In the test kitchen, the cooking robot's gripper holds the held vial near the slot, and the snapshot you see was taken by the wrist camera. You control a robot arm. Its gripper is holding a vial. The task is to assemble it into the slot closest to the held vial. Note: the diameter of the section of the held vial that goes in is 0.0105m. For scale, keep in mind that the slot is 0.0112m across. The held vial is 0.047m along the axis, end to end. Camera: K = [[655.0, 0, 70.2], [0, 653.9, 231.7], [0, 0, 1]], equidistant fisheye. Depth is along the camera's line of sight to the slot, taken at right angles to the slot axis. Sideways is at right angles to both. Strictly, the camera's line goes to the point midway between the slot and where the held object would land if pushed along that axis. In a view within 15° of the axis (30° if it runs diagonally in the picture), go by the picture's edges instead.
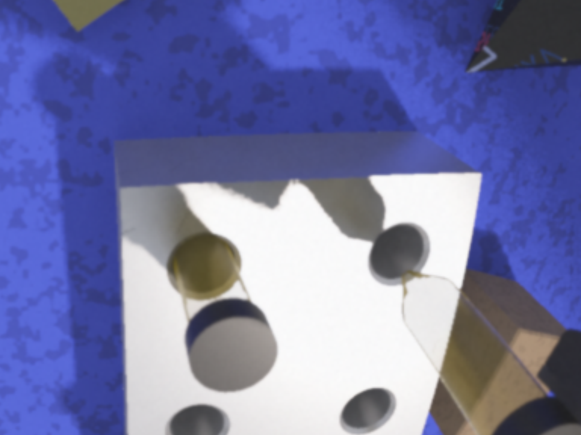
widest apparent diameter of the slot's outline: 61 px
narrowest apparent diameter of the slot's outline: 48 px
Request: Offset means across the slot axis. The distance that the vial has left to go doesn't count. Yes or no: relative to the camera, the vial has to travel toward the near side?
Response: No
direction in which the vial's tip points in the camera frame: [0.05, -0.41, 0.91]
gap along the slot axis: 8 mm
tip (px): (408, 277)
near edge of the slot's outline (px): (383, 236)
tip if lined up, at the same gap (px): (417, 274)
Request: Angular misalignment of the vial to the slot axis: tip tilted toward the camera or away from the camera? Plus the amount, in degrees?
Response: away, 1 degree
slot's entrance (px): (399, 254)
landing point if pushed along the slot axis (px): (390, 256)
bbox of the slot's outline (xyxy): [372, 226, 426, 282]
